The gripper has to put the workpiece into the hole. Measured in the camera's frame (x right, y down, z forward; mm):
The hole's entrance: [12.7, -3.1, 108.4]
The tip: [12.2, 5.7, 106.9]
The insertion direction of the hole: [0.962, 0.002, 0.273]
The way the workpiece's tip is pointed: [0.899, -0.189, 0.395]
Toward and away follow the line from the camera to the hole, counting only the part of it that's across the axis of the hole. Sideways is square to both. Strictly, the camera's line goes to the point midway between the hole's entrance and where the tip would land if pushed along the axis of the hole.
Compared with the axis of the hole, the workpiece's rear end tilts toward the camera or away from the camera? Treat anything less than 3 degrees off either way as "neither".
toward

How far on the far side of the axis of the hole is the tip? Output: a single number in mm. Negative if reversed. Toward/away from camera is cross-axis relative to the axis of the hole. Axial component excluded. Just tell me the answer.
-1

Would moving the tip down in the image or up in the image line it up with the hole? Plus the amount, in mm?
up, 9 mm

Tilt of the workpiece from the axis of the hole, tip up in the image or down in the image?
up
